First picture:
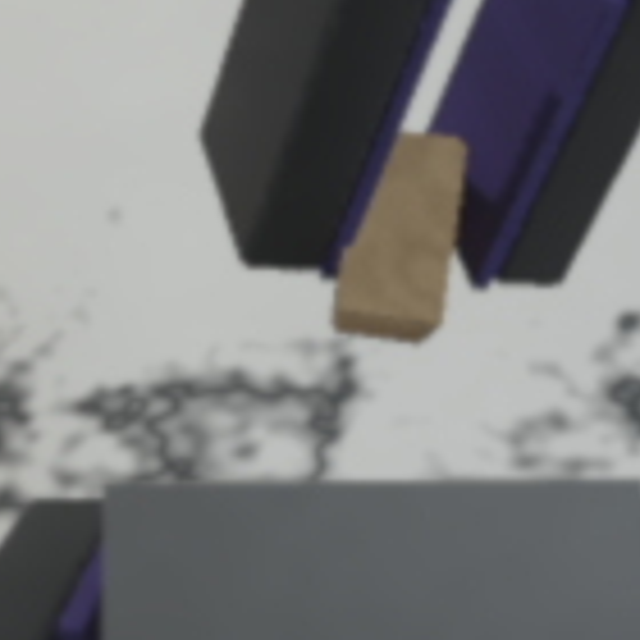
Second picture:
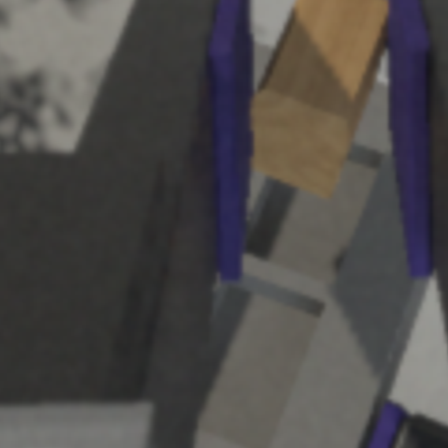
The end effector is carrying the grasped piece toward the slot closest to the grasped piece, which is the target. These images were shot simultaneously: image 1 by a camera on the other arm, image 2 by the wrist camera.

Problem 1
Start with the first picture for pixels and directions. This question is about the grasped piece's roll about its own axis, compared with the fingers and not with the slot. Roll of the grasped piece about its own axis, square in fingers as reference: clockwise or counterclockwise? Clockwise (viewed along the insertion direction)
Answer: Clockwise
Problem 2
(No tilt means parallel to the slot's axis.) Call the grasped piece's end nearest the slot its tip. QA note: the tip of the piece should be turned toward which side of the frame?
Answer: Right
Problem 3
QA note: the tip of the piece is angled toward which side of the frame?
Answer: Left
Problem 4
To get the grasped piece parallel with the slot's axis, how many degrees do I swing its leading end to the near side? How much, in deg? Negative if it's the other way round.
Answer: 2
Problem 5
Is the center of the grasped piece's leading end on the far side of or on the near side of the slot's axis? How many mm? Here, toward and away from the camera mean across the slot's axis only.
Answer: Far side, 0.8 mm
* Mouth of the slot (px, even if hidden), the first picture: (385, 507)
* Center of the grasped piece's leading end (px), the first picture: (382, 332)
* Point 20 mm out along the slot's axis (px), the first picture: (383, 328)
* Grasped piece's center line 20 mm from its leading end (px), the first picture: (406, 159)
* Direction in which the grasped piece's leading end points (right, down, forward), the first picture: [-0.14, 0.99, -0.11]
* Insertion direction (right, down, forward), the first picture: [0.01, 0.99, -0.14]
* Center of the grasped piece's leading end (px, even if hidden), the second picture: (310, 122)
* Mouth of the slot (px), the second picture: (311, 200)
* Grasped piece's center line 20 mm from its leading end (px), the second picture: (328, 50)
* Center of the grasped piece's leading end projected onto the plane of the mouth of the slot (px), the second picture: (313, 194)
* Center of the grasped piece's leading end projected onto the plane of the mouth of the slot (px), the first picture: (384, 508)
